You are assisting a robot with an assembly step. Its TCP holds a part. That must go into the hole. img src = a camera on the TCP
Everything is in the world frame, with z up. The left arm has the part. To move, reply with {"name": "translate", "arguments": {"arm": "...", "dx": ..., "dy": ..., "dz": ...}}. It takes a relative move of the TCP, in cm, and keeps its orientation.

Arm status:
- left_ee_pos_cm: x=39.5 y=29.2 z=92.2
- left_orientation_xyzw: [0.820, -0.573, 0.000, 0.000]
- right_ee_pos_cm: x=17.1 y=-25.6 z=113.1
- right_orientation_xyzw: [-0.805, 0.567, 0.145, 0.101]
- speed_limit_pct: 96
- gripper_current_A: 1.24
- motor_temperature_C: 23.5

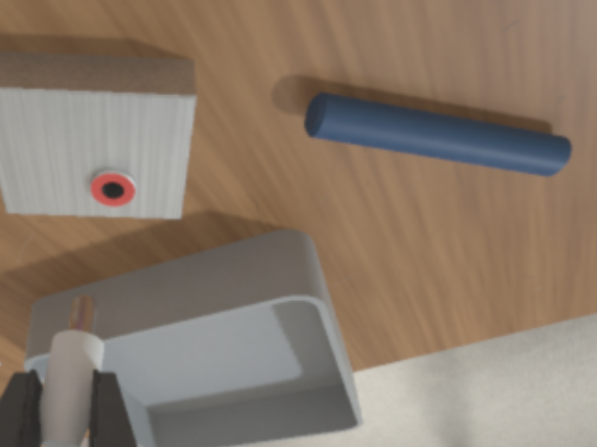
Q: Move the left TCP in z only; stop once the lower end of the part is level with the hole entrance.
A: {"name": "translate", "arguments": {"arm": "left", "dx": 0.0, "dy": 0.0, "dz": -3.6}}

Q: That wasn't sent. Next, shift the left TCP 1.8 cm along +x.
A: {"name": "translate", "arguments": {"arm": "left", "dx": 1.8, "dy": 0.0, "dz": 0.0}}
